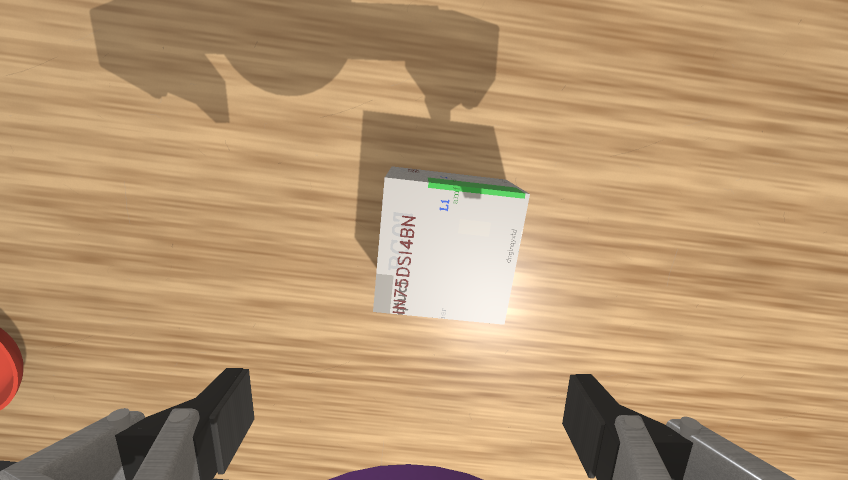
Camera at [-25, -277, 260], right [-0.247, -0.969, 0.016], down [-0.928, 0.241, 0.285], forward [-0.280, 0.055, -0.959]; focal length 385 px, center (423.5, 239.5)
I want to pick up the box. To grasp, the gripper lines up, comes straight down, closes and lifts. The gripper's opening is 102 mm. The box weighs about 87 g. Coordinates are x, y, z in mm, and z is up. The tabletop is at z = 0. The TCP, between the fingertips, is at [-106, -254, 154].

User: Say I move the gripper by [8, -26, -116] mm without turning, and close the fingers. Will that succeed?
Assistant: Yes.

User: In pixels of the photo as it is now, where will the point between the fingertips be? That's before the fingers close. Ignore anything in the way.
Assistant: [452, 247]

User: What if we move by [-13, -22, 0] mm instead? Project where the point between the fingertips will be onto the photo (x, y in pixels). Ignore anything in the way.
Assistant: [484, 413]

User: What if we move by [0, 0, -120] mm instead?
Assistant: [413, 266]

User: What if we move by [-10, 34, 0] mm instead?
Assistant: [321, 442]

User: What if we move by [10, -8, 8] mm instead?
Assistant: [426, 381]

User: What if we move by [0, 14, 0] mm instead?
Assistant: [367, 406]

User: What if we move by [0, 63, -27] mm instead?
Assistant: [259, 384]

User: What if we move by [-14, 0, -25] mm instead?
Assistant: [420, 384]

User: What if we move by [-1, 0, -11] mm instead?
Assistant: [411, 377]
